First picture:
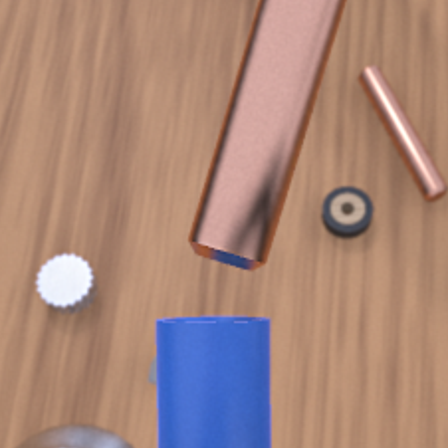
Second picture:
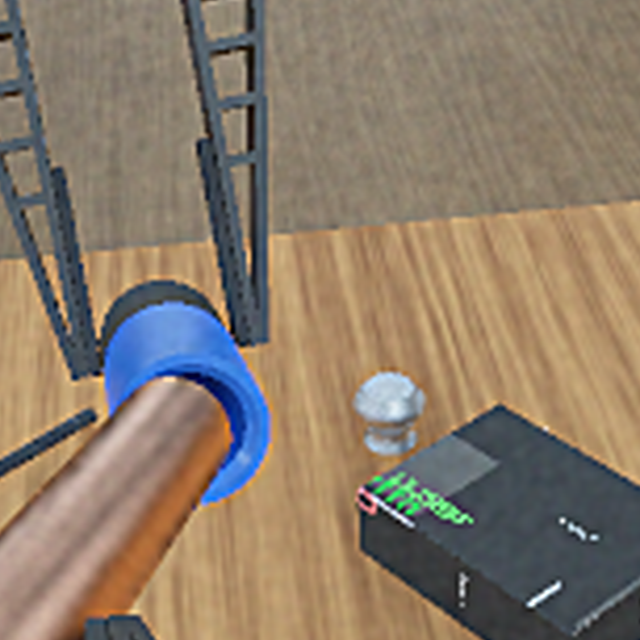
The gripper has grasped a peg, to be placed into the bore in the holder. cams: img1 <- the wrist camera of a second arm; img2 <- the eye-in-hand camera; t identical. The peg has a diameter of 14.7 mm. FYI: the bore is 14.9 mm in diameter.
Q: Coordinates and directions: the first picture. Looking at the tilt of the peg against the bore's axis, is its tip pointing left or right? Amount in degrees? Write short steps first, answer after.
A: Tip at (223, 262)
30 mm back along its center line: (273, 98)
If it were straight, that would be at (221, 92)
The difference has a component of 51.0 px right
At about 5.69 px/mm, that's 51.0 / 5.69 = 9.0 mm
Its rear end leans asin(9.0 / 30) = 17° that way, so its tip points left
=> 17° left
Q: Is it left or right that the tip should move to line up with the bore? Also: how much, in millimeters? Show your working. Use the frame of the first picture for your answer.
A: Tip at (223, 262), bore at (213, 319)
Gap along the axis ≈ 10.3 mm
Pushed straight in, it lands at (224, 320)
Its miss has a component of 11.1 px right
Scale that way ≈ 5.53 px/mm
Offset = 11.1 / 5.53 = 2.0 mm
=> 2.0 mm left
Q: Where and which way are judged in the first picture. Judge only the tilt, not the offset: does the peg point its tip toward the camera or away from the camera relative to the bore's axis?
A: Away
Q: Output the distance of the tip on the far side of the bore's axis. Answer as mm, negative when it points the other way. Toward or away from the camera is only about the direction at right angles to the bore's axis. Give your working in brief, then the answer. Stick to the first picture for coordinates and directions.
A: The first picture: tip at (223, 262), bore at (213, 319)
The second picture: tip at (177, 429), bore at (191, 429)
Let g be the gap along the axis, d the offset away from the first picture's camera, and s the offset to the right in the first picture
s ≈ 2.0 mm
In the first picture it looks 10.1 mm out along the axis: 1.0 g + 0.05 d = 10.1
In the second picture it looks -0.6 mm out along the axis: 0.28 g + 0.96 d - 0.08 s = -0.6
Solving: g = 10.3 mm, d = -3.5 mm
=> -3.5
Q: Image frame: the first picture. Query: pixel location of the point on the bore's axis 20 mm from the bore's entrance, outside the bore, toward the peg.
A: (211, 209)
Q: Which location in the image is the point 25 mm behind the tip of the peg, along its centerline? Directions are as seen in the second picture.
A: (126, 493)
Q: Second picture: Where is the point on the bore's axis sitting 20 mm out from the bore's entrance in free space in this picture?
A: (206, 474)
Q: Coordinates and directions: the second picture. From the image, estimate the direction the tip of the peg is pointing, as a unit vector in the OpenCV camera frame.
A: [0.30, -0.20, 0.93]
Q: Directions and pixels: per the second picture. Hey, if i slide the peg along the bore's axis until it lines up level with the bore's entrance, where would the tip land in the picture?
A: (170, 408)
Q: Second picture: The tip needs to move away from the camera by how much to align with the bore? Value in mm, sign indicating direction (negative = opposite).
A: +3.6
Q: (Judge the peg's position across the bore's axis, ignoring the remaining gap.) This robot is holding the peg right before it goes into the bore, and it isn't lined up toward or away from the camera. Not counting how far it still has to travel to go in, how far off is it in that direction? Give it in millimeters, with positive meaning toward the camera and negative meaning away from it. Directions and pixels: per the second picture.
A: +3.6 mm
